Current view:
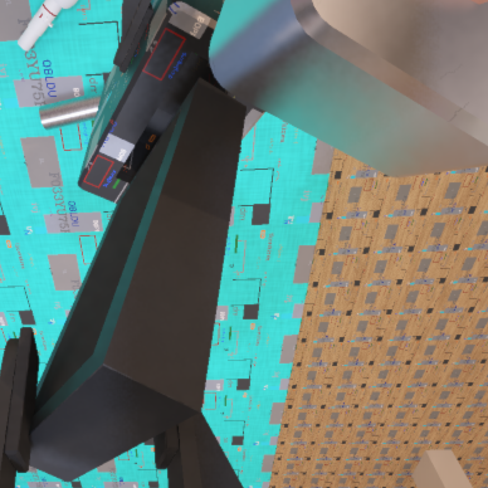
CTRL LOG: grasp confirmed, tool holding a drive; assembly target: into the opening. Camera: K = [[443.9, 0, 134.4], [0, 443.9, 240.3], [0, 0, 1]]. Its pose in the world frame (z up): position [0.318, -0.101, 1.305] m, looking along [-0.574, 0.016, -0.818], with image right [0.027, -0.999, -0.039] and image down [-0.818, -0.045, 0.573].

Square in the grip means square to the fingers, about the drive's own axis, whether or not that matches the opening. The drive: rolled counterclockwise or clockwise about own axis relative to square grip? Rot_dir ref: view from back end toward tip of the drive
clockwise

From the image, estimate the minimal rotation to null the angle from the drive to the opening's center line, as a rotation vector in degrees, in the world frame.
[8, -4, 2]

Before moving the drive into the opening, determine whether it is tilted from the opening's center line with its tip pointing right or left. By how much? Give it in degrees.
right, 9 degrees

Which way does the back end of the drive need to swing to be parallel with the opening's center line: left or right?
right

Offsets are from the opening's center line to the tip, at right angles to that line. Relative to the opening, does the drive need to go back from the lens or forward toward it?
Back from the lens, 3.1 mm.

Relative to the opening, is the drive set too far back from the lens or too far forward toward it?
Too far forward toward the lens, 3.1 mm.

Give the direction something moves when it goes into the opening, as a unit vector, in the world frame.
[0.24, -0.05, -0.97]

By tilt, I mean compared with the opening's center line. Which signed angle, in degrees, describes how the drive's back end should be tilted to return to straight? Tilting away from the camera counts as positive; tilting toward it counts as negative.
+4°

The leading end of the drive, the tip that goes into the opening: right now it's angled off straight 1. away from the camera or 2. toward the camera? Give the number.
1

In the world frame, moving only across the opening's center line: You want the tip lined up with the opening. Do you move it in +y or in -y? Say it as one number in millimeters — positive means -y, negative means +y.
-1.6

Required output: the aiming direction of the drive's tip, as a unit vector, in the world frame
[0.17, -0.20, -0.96]

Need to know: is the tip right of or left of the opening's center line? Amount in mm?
right, 1.7 mm

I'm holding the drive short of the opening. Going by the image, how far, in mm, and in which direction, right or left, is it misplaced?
1.7 mm, right
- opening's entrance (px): [170, 133]
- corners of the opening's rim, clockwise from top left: [191, 51], [239, 77], [153, 194], [115, 177]
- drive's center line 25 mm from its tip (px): [156, 211]
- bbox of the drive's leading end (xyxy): [116, 76, 246, 224]
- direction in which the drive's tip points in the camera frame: [0.24, -0.68, 0.69]
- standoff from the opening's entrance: 19.7 mm
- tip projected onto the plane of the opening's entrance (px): [175, 125]
